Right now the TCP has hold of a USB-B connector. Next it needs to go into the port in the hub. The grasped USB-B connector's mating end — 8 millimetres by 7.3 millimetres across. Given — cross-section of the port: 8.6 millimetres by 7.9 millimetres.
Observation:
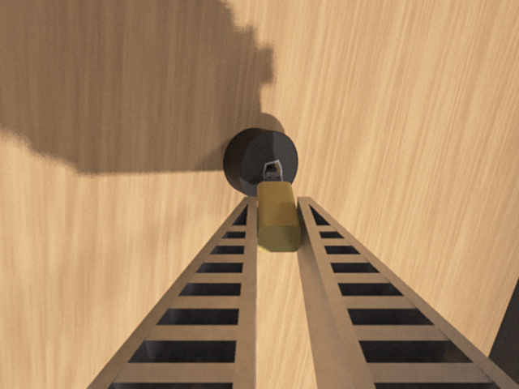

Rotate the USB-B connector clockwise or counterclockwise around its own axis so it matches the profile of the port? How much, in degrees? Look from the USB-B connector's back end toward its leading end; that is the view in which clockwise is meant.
counterclockwise, 3 degrees

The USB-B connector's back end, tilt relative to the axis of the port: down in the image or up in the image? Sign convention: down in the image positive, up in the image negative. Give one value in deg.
21

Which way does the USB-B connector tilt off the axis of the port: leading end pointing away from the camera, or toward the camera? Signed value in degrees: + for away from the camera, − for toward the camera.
28

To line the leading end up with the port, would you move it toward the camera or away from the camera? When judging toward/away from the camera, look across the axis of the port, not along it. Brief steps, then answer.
Leading end at [273, 179], port at [272, 172]
Gap along the axis ≈ 3.8 mm
Pushed straight in, it lands at [268, 177]
Its miss has a component of 2.1 px toward the camera
Scale that way ≈ 1.77 px/mm
Offset = 2.1 / 1.77 = 1.2 mm
=> away

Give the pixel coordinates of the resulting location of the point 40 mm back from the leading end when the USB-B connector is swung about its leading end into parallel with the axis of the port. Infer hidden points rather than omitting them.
[345, 208]
